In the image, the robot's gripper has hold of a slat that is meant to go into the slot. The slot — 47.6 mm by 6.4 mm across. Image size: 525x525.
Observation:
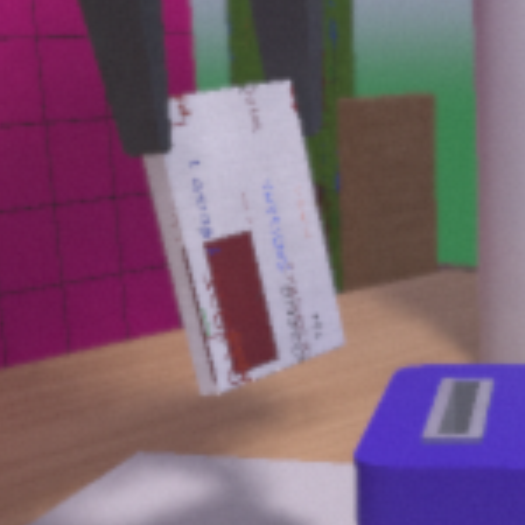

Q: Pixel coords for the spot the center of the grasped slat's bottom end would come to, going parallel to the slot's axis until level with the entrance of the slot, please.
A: [278, 405]
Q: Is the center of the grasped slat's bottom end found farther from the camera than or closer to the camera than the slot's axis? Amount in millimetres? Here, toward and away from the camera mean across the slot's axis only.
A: Hard to tell from this view: probably between 7.0 mm closer and 7.0 mm farther. A closer look or another angle would help.
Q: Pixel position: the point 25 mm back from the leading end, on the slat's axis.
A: [252, 260]
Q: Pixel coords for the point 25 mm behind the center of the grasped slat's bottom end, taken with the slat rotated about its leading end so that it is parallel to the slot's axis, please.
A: [271, 259]
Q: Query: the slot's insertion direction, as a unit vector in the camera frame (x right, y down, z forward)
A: [0.02, 0.93, 0.37]
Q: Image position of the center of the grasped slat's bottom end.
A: [276, 369]
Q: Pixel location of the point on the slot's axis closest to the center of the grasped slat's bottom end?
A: [460, 368]
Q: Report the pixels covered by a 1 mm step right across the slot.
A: 4.3
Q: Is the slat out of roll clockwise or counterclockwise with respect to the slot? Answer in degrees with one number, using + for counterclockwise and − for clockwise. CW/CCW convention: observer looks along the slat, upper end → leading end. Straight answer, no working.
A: -27
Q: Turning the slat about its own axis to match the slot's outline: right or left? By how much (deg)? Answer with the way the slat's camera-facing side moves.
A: 27° right
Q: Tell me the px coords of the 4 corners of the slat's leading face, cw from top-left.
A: [201, 395], [326, 347], [345, 345], [220, 393]
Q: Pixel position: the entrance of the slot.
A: [460, 405]
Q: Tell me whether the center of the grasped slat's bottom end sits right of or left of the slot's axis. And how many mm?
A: 42.1 mm left
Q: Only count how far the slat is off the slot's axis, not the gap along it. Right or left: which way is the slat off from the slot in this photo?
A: It's off to the left.
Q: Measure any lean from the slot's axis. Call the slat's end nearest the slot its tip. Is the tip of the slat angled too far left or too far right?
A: Too far right
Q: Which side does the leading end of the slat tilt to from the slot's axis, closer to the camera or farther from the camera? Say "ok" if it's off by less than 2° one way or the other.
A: Closer
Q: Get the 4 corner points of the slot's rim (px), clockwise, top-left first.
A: [454, 381], [480, 381], [467, 433], [437, 433]
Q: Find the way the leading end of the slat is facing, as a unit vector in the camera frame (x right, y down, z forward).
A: [0.20, 0.94, 0.29]
